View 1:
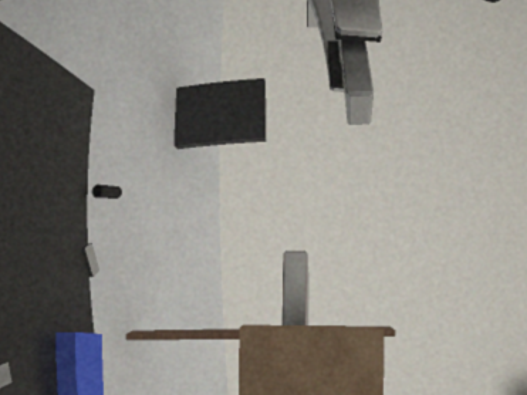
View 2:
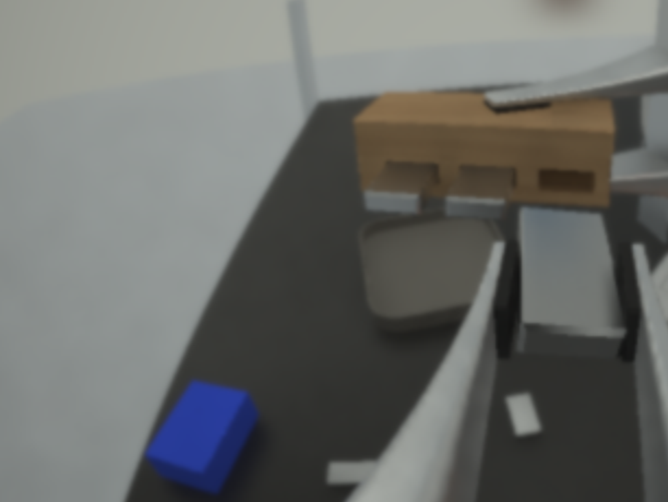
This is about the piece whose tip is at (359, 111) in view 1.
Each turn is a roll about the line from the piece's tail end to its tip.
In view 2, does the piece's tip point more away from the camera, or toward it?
Away

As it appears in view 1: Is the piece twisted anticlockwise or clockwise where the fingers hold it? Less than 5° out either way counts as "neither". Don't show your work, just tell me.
Anticlockwise
